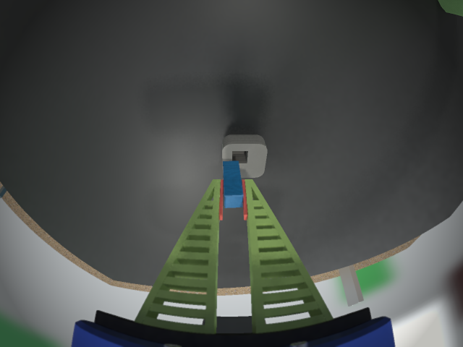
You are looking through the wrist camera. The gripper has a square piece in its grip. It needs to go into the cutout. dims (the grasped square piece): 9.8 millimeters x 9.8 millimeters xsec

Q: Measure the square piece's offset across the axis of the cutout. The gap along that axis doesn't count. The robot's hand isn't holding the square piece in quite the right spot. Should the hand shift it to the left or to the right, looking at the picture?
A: It should shift it to the right.

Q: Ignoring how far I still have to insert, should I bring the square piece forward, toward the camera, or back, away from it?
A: I should bring it forward.

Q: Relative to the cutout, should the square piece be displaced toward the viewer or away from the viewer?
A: Toward the viewer

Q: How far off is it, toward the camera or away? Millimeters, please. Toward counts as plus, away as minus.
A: -2.6 mm
